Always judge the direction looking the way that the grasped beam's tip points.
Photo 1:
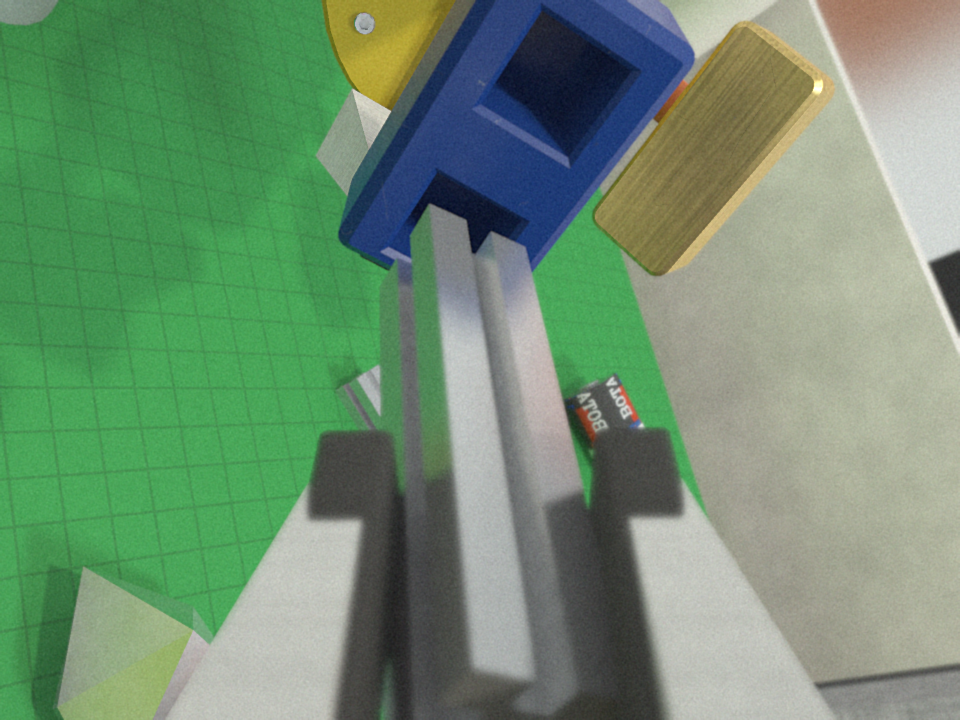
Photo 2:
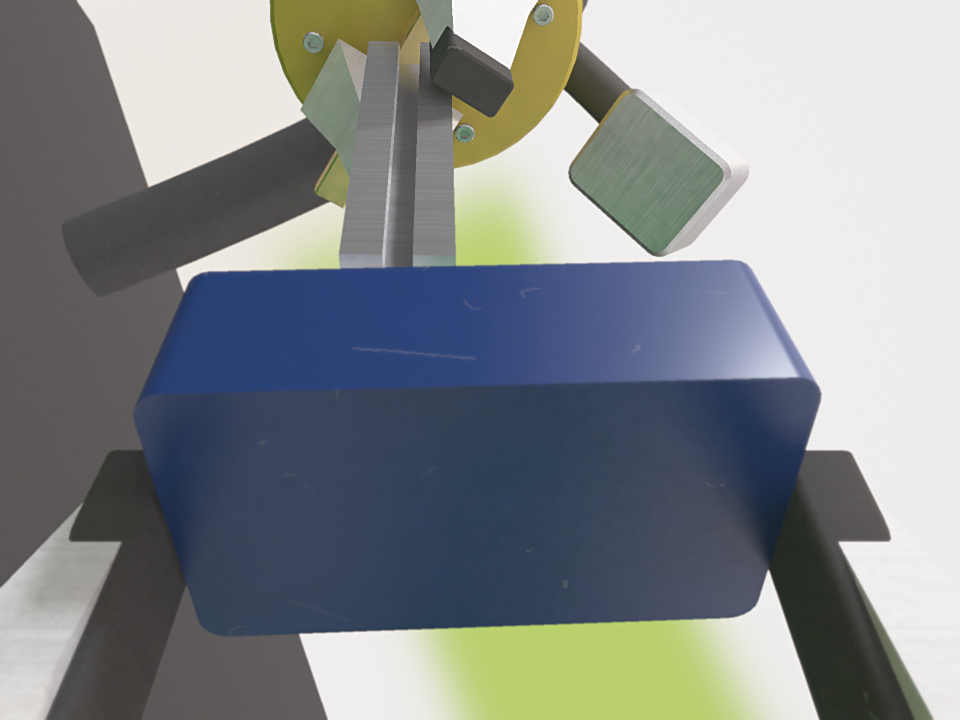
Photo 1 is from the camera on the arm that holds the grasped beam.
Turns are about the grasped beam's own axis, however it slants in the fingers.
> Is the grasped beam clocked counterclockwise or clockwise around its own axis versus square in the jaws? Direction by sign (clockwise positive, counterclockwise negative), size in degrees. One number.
+31
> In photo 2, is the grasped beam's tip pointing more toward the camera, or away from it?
toward
